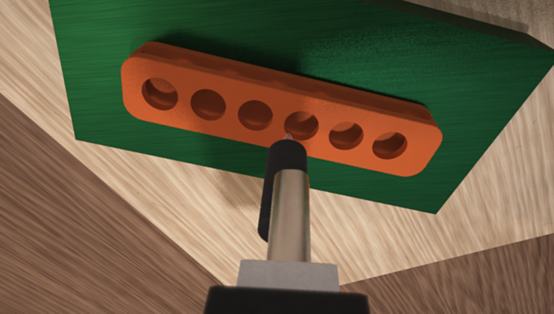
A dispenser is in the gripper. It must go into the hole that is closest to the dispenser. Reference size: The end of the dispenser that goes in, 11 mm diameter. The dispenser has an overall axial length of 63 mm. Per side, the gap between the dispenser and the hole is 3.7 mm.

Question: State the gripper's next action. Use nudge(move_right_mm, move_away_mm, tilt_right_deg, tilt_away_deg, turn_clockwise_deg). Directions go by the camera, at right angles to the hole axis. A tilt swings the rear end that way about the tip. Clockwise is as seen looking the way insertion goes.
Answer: nudge(6.5, -0.6, 0, 0, 0)
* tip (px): (288, 134)
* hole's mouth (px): (301, 126)
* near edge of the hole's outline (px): (301, 111)
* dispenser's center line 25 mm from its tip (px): (286, 165)
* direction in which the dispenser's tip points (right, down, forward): [0.06, -0.61, 0.79]
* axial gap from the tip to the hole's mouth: 7.1 mm
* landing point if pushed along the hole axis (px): (288, 127)
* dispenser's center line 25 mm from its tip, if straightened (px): (286, 165)
